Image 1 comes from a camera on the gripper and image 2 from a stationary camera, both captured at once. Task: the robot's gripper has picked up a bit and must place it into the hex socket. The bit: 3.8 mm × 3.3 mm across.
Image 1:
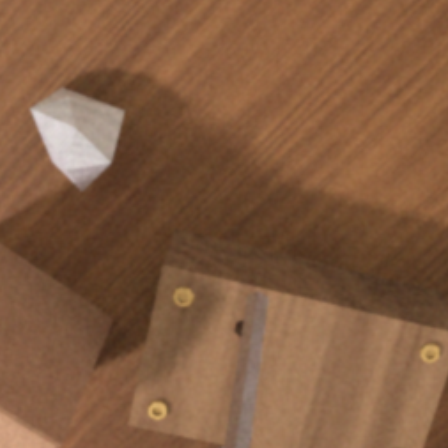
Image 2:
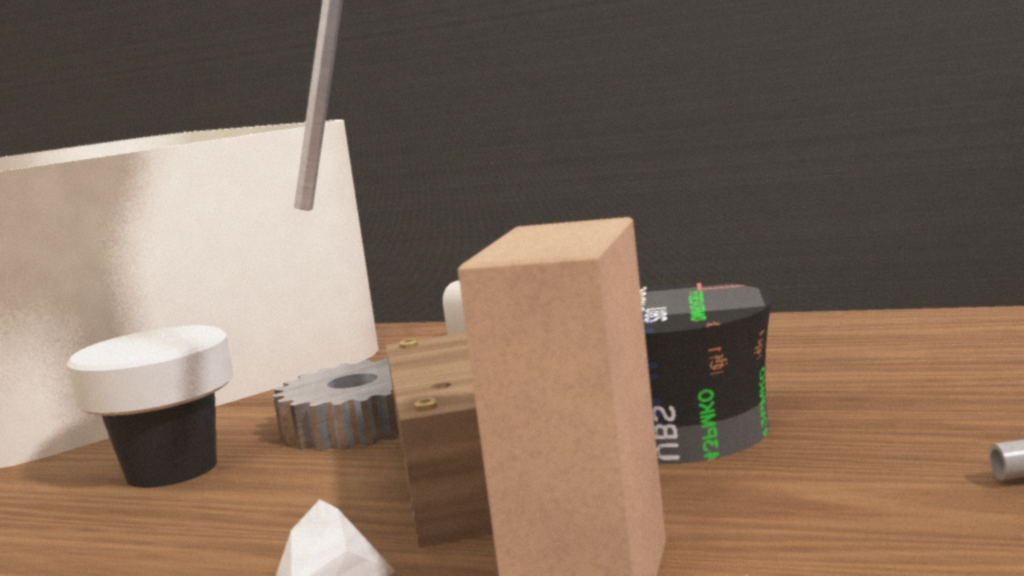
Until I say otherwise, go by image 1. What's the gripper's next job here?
Swing the bit's tail end 2.7° right and 16.7° toward the camera, pivoting on its tip. Turn it 12.6° clockwise, as seen from its tail end. Shift the bit 2.0 mm left and 22.2 mm away from the camera. Then guide it straight in.
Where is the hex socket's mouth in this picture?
(244, 328)
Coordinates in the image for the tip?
(257, 299)
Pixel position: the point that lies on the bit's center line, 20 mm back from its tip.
(246, 381)
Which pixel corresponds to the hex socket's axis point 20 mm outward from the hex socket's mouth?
(241, 368)
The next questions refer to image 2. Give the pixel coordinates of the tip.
(303, 209)
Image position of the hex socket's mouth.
(441, 385)
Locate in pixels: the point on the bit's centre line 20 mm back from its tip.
(317, 108)
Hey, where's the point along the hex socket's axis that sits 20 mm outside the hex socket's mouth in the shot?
(428, 292)
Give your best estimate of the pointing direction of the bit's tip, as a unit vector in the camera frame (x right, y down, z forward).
[-0.17, 0.97, 0.15]
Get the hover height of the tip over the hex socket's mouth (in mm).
40.7 mm
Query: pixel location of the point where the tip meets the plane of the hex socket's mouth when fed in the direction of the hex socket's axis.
(334, 405)
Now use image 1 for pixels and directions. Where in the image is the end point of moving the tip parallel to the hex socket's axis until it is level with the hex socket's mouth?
(261, 228)
